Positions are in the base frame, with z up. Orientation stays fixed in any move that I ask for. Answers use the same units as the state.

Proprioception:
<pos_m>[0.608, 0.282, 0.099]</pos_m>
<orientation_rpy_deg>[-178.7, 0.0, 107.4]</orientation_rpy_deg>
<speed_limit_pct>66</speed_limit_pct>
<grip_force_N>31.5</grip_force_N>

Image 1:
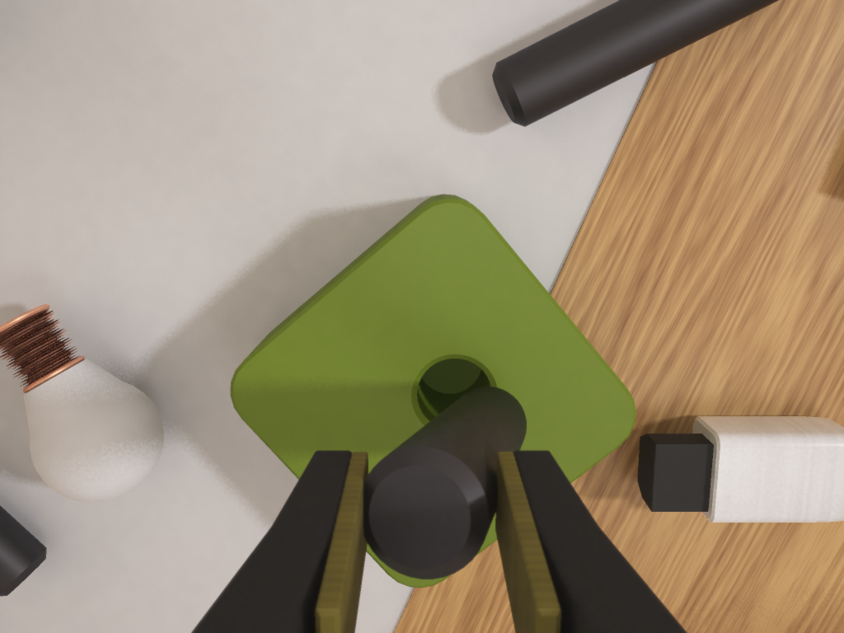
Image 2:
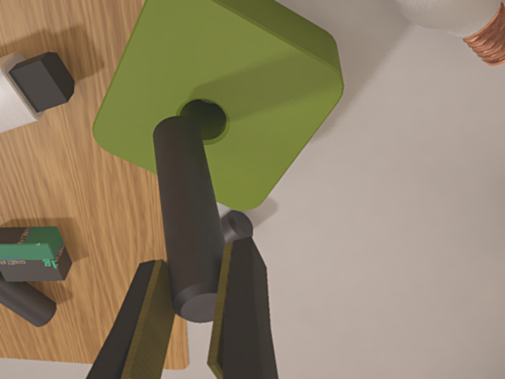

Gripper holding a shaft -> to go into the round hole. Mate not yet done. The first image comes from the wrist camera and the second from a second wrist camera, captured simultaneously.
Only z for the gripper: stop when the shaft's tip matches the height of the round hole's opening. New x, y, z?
[0.608, 0.282, 0.090]
